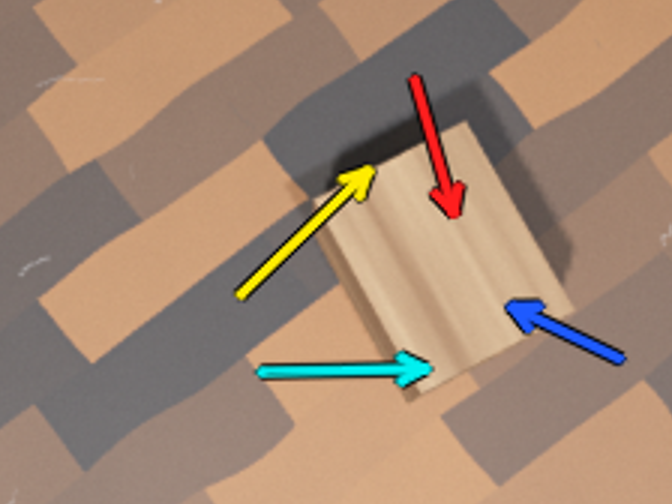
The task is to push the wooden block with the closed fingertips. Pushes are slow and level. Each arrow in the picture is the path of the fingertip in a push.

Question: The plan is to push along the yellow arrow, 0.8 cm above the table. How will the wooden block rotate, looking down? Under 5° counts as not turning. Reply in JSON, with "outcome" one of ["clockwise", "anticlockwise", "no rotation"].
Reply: {"outcome": "clockwise"}
